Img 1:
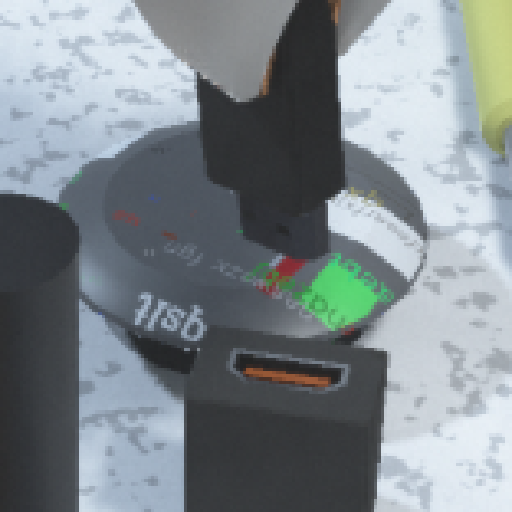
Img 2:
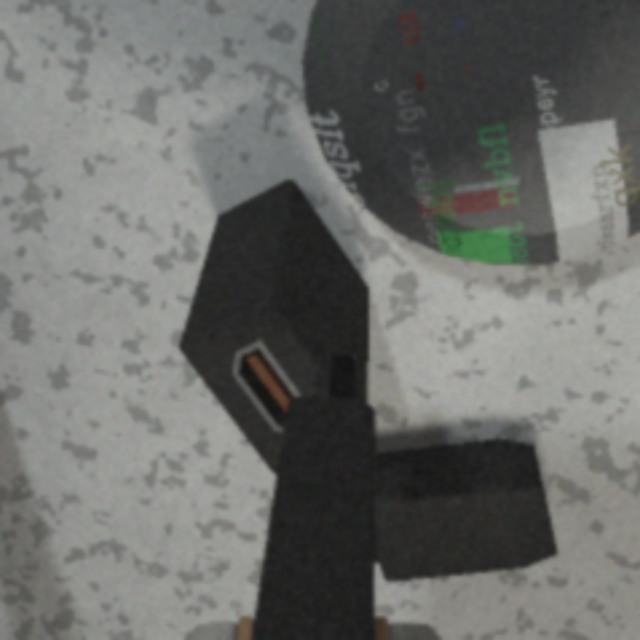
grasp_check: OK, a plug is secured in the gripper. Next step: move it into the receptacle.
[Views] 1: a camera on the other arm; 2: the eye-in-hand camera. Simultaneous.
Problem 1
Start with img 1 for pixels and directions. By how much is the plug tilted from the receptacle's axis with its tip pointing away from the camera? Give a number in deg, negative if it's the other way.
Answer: -5
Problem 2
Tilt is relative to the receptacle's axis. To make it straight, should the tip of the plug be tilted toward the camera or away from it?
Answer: The tip should be tilted 5° away from the camera.
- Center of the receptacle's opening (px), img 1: x=287, y=372
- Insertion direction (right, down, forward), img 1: [0.03, 0.76, 0.65]
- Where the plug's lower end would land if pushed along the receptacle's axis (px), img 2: x=339, y=334
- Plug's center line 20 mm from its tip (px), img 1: x=268, y=110
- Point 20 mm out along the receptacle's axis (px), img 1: x=292, y=252
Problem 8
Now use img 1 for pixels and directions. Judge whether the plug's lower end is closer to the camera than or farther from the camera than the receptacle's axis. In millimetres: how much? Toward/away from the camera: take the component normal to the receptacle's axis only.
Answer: Farther, 13.4 mm
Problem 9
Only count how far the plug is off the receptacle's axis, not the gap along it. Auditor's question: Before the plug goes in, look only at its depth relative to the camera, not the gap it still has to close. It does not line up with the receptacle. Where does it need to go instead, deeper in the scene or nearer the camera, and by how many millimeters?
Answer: Nearer the camera, 13.4 mm
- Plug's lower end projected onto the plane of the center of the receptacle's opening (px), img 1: x=277, y=307
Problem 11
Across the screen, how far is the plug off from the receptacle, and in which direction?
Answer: 1.6 mm to the left
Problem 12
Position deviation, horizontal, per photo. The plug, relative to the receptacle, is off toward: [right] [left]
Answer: Left
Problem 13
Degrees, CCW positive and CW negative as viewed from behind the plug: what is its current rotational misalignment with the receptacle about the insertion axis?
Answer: -33°
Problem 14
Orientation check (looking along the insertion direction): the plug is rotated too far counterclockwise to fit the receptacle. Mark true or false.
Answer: False
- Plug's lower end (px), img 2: x=335, y=409
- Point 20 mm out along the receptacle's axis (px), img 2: x=250, y=548
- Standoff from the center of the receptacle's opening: 11.2 mm
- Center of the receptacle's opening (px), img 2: x=273, y=393
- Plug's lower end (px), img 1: x=280, y=242
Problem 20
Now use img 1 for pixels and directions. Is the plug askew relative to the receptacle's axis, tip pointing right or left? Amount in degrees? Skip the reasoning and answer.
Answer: Right, 6°
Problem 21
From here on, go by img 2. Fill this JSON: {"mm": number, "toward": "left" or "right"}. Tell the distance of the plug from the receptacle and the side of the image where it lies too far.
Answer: {"mm": 8.0, "toward": "right"}
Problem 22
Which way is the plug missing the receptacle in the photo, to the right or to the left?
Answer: It's missing it to the right.
